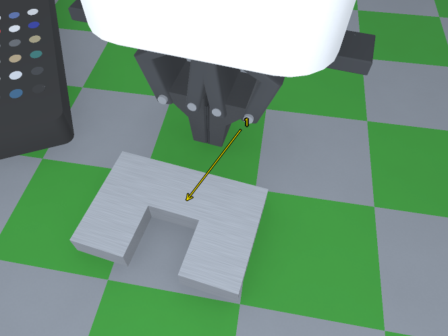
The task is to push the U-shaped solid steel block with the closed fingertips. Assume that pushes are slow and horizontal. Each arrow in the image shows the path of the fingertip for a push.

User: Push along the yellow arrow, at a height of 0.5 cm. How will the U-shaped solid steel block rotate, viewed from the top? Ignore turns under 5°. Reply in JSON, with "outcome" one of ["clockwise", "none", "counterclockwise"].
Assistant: {"outcome": "none"}
